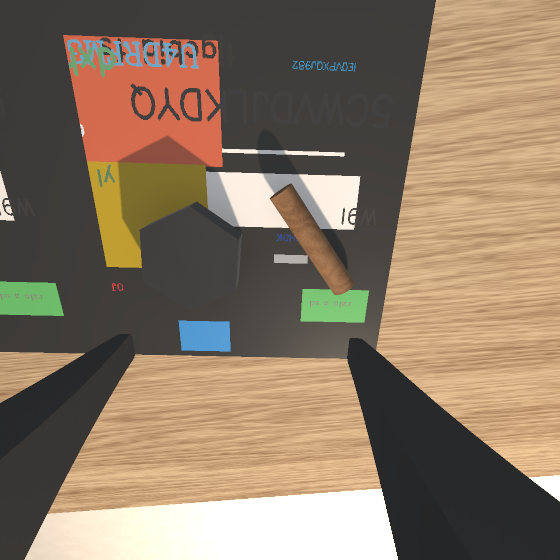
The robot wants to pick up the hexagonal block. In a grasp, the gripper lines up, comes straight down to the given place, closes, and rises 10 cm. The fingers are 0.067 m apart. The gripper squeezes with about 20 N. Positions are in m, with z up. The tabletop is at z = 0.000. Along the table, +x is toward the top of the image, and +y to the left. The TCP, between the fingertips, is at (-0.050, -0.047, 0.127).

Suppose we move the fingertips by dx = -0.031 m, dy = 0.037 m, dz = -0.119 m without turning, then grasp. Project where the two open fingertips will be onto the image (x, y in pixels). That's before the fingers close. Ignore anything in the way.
(159, 283) and (257, 285)

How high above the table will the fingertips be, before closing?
0.007 m

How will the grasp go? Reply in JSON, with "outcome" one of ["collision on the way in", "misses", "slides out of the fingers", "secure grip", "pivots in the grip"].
{"outcome": "collision on the way in"}
